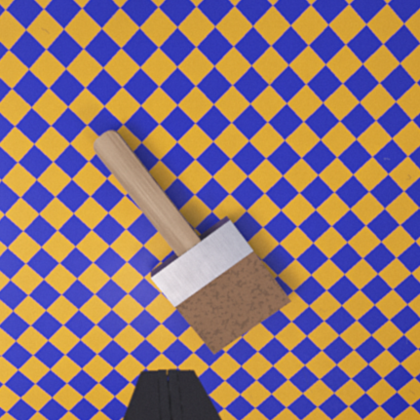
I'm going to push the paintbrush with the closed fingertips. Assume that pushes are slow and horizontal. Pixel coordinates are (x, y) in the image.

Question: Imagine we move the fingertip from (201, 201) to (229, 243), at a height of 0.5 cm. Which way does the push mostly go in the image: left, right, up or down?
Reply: down

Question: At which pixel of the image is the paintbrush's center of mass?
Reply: (197, 256)

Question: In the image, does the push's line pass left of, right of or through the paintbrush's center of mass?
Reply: Right of it

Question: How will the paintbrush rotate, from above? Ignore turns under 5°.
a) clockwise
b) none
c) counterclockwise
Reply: a
